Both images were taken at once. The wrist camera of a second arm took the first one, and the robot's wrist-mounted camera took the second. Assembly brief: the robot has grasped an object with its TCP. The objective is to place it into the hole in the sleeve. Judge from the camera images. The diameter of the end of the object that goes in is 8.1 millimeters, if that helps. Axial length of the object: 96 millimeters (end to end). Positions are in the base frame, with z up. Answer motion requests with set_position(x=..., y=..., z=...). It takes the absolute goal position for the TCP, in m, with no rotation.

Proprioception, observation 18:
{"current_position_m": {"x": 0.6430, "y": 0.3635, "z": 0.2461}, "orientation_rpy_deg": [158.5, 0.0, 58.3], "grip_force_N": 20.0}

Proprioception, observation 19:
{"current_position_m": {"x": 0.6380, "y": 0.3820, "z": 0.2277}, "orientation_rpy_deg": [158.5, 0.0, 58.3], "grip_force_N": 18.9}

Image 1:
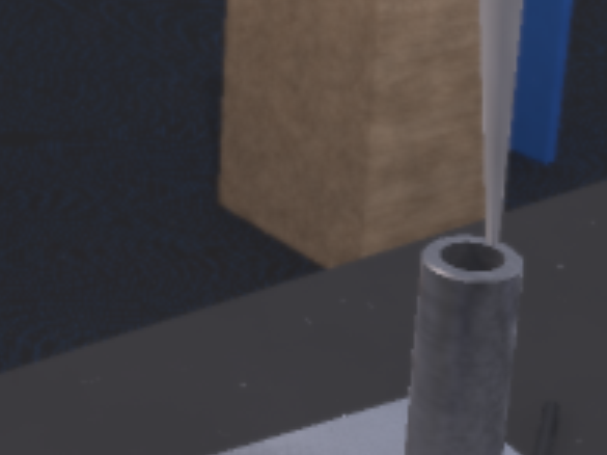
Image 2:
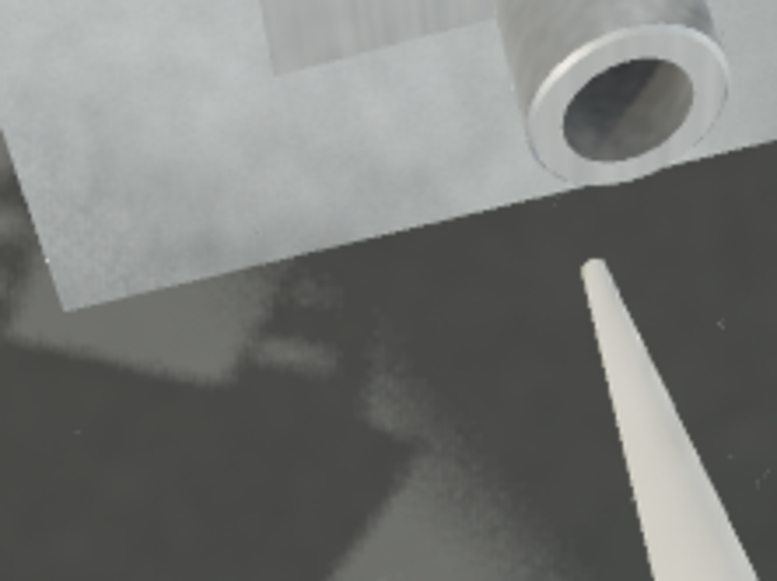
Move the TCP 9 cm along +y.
set_position(x=0.6380, y=0.4720, z=0.2277)
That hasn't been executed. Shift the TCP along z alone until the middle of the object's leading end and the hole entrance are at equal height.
set_position(x=0.6380, y=0.3820, z=0.2214)
